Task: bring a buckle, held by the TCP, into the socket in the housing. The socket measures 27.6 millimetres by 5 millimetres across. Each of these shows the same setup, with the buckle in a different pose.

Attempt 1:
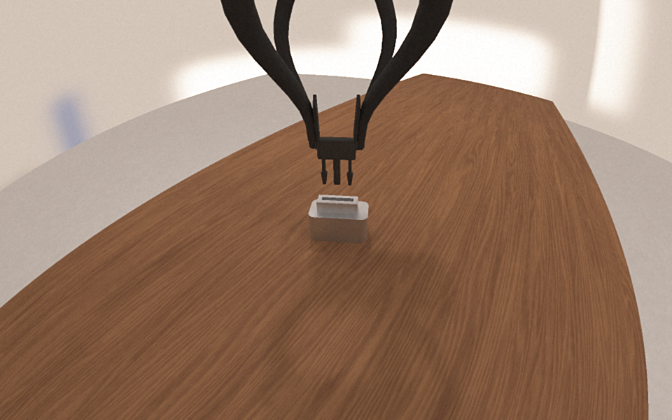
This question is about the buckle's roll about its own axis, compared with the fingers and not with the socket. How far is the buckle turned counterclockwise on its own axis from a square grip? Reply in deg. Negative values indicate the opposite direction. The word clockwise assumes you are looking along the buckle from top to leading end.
0

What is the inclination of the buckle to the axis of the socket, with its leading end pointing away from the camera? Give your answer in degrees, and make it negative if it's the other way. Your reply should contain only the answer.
0

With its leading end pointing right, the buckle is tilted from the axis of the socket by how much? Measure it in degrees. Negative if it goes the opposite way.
0
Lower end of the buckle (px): (337, 183)
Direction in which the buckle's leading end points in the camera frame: [0.02, 0.82, 0.57]
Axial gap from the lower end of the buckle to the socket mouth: 15.4 mm

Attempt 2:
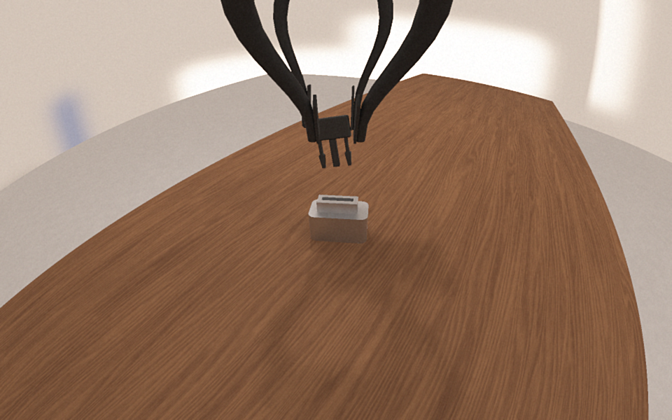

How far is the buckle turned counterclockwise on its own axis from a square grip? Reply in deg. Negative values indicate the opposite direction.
-1

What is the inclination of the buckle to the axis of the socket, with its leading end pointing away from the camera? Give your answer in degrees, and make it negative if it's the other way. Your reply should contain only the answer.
-8

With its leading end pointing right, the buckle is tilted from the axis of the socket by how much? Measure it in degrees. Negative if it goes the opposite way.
8
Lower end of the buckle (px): (336, 166)
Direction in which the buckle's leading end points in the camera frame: [0.15, 0.88, 0.44]
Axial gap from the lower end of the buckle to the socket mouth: 30.9 mm

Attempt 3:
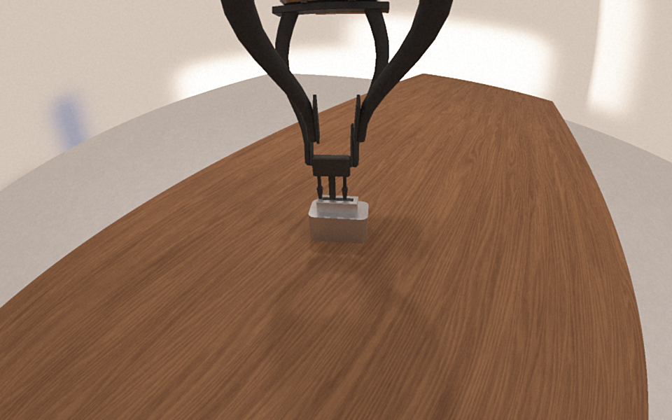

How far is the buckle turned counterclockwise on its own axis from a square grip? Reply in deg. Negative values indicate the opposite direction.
3

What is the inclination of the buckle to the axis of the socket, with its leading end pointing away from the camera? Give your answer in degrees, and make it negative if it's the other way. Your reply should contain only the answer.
3

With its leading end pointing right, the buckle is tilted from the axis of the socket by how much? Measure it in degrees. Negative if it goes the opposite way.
0
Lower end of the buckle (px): (332, 198)
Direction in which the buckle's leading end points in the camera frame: [0.03, 0.80, 0.61]
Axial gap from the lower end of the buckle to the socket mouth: 0.3 mm
